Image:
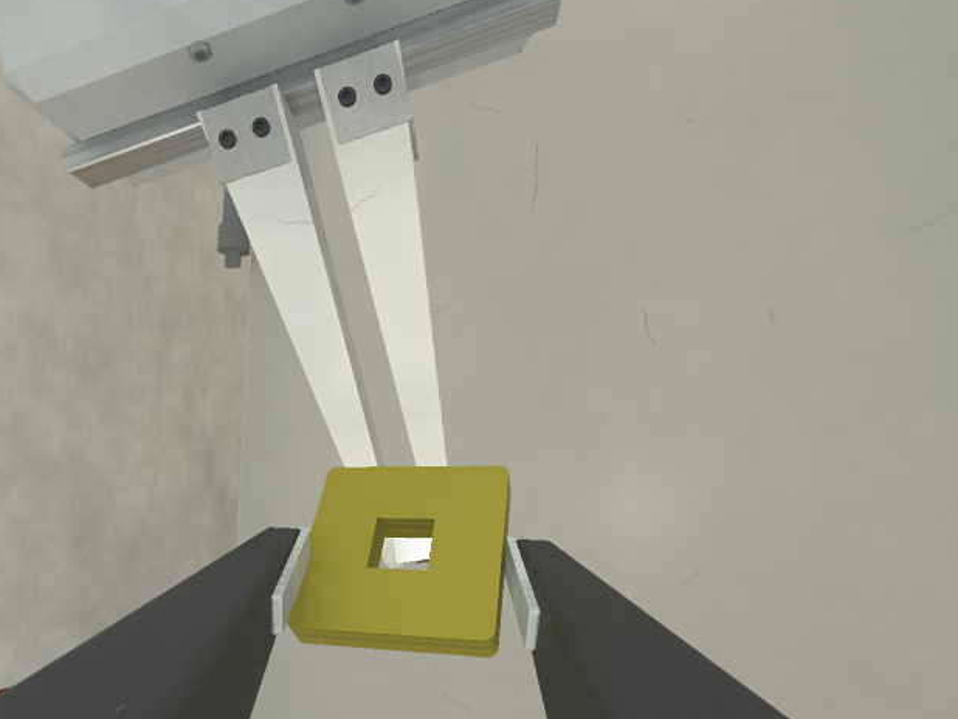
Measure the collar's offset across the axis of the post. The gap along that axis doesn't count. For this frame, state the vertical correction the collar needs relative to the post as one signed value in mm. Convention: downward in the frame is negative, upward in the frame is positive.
+4.2 mm
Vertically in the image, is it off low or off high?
Low
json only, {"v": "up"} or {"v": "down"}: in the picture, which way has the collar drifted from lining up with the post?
{"v": "down"}
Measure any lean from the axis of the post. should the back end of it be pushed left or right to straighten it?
right
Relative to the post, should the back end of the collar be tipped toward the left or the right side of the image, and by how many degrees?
Toward the right side, 6 degrees
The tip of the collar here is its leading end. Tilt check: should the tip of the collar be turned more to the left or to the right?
left
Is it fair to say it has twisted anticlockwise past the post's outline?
No
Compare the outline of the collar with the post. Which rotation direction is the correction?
Counterclockwise
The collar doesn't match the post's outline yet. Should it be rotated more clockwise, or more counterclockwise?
It should be rotated more counterclockwise.
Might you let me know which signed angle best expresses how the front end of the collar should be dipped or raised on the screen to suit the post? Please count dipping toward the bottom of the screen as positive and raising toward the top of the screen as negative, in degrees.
-33°
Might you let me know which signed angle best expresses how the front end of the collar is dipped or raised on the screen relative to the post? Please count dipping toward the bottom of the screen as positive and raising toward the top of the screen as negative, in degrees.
+33°
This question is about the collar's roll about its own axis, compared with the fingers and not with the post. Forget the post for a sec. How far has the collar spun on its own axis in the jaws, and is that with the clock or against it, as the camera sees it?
7 degrees with the clock
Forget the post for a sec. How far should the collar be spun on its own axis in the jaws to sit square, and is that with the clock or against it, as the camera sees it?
7 degrees against the clock
